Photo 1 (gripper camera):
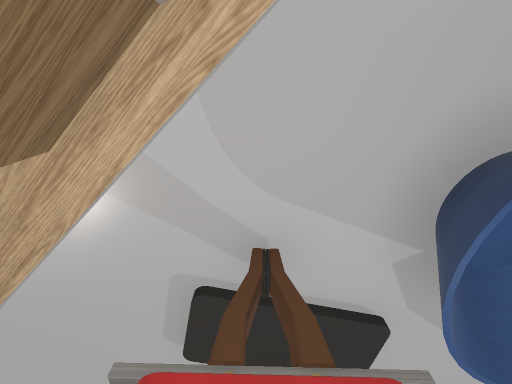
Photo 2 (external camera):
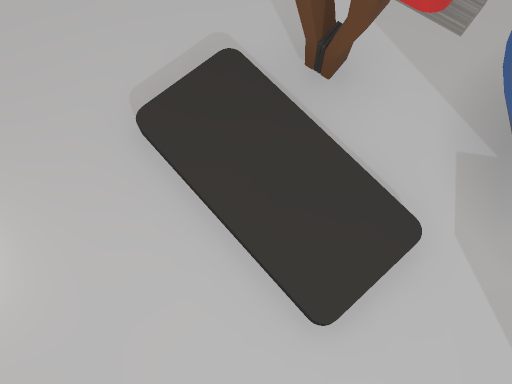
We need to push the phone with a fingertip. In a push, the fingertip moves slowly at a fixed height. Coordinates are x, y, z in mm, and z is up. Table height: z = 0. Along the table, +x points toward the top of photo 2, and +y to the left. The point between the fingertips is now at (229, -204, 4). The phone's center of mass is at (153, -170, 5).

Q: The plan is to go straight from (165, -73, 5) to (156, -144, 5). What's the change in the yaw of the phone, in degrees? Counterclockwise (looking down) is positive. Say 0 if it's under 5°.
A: -14
